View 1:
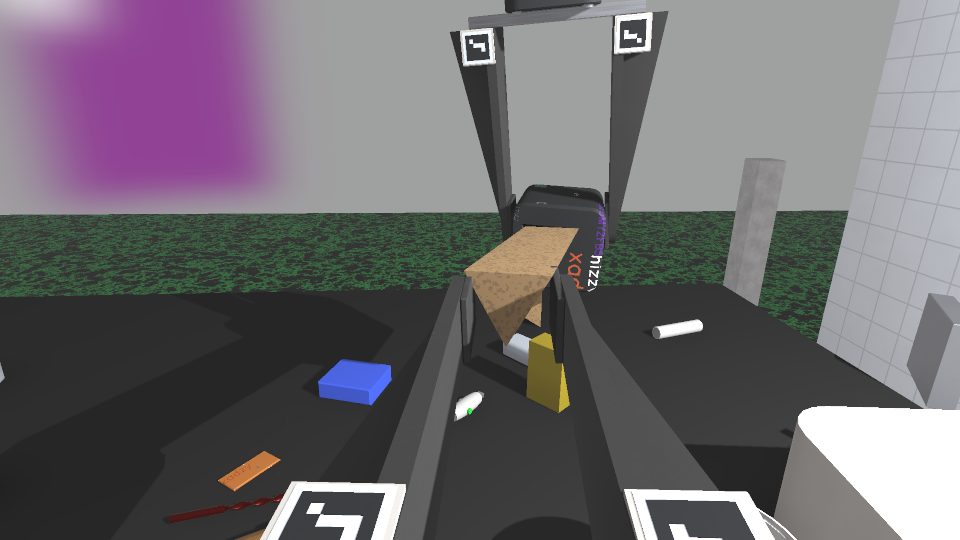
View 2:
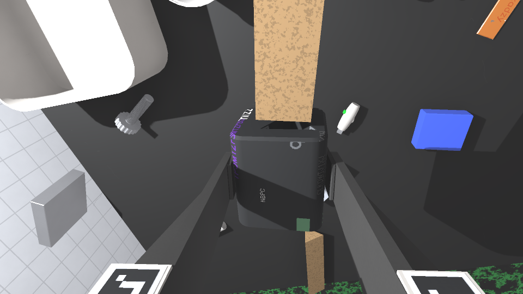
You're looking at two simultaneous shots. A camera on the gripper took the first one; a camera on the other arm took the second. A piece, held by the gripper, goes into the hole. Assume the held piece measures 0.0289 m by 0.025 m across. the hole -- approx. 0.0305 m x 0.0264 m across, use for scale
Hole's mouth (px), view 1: [546, 241]
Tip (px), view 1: [551, 242]
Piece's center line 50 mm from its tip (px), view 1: [537, 259]
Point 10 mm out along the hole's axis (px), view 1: [544, 246]
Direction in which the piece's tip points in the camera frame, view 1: [0.26, -0.20, 0.95]
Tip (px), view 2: [283, 113]
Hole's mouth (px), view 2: [289, 123]
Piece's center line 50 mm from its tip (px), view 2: [288, 13]
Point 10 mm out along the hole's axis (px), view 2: [289, 106]
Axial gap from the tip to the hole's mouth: 6 mm
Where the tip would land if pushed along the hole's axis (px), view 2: [283, 123]
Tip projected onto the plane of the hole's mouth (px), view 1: [552, 239]
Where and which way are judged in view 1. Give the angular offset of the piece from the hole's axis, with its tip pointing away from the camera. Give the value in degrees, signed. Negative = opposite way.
6
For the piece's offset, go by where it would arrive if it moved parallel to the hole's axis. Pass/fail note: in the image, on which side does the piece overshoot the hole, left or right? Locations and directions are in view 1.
Right
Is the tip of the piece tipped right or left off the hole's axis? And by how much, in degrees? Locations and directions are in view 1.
Right, 5°
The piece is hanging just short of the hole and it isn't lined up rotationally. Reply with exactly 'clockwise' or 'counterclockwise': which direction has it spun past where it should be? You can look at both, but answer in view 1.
counterclockwise
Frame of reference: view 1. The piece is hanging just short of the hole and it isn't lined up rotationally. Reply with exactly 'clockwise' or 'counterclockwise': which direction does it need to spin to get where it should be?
clockwise
